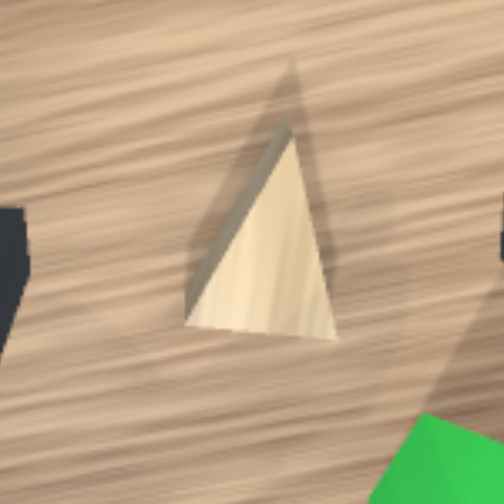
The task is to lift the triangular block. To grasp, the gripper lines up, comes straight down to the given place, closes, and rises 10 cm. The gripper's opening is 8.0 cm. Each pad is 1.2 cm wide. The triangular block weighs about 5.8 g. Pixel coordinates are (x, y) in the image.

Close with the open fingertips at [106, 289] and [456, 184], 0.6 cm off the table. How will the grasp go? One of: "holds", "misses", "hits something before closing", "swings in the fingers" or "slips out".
holds
